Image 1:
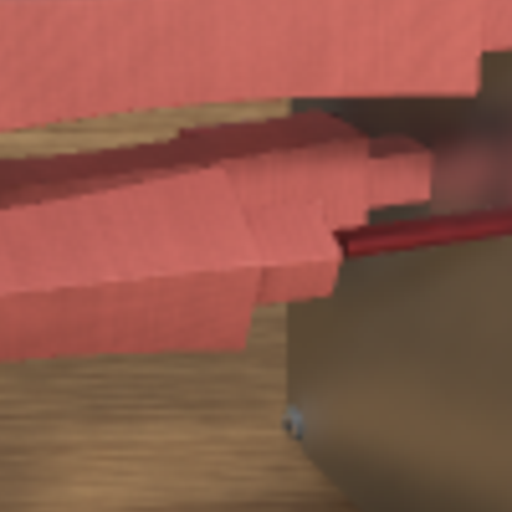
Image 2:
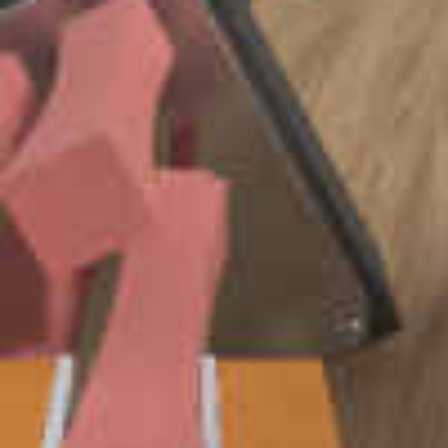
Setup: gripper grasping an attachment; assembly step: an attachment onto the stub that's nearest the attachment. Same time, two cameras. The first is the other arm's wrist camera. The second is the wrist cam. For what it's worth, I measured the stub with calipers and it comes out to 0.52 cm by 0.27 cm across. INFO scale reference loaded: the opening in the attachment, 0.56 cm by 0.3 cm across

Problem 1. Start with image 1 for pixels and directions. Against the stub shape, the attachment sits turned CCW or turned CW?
CW
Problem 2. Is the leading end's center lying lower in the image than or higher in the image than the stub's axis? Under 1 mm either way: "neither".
neither
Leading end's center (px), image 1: [324, 247]
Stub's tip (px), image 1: [339, 244]
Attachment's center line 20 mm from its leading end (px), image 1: [161, 267]
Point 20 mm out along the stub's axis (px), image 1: [180, 267]
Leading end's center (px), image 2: [182, 187]
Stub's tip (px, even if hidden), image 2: [182, 182]
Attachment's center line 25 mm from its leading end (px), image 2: [171, 259]
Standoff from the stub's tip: 1.9 mm
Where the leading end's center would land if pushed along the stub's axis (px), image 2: [183, 182]
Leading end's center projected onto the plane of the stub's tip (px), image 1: [339, 245]
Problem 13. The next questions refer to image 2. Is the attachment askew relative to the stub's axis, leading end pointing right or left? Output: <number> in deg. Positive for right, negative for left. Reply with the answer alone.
3
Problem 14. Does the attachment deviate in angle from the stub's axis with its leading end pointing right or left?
Right
